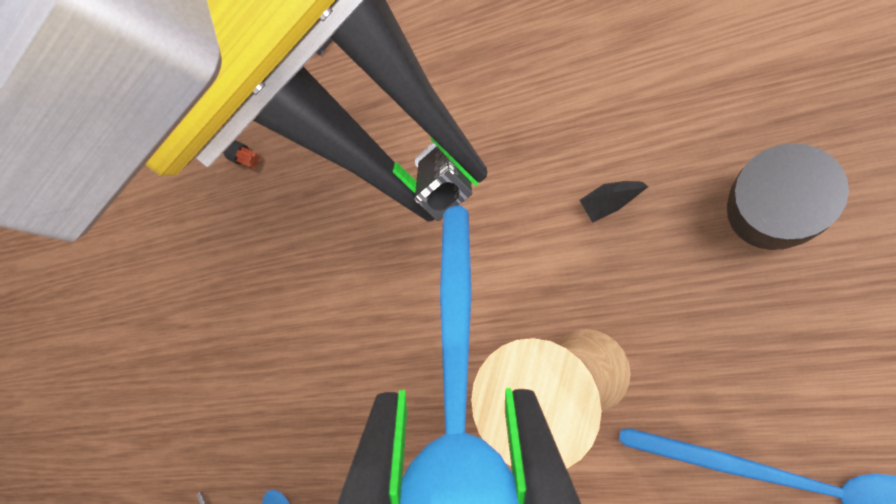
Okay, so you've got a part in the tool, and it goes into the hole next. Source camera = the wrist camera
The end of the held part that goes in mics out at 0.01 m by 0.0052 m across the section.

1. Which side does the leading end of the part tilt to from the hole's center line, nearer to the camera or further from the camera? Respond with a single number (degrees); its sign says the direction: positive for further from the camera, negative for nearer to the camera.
-3

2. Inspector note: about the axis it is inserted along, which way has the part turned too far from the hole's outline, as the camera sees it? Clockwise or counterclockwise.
clockwise

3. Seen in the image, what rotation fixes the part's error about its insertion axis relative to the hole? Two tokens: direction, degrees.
anticlockwise 32

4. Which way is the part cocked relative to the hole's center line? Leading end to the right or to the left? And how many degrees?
Right, 1 degree

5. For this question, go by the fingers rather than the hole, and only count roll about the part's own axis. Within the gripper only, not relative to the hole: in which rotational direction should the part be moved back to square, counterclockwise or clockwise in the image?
Clockwise

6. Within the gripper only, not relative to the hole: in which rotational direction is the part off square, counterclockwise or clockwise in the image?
Counterclockwise

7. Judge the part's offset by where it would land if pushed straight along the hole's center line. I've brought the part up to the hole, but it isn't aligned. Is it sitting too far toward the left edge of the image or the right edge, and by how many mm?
The right edge, 4.8 mm

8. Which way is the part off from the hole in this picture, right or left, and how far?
Right, 4.8 mm

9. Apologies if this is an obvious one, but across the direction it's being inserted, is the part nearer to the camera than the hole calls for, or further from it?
further

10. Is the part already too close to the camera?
No
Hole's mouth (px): [443, 196]
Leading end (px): [456, 209]
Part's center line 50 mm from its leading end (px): [455, 292]
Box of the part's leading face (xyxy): [448, 205, 463, 213]
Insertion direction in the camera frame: [-0.02, -0.54, 0.84]
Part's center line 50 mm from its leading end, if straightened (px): [459, 284]
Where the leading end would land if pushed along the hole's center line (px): [455, 206]
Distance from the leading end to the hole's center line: 6.6 mm
